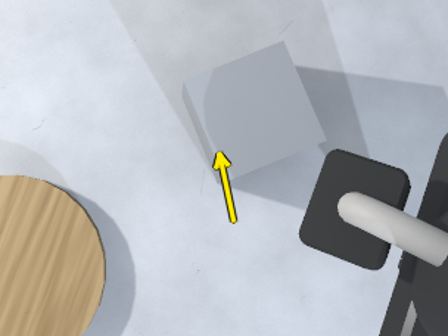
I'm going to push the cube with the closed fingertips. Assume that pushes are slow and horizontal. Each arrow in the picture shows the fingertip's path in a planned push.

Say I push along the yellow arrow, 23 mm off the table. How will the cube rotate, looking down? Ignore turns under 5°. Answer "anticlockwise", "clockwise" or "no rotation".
clockwise

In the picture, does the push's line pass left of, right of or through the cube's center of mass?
Left of it

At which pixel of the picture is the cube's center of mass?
(248, 116)
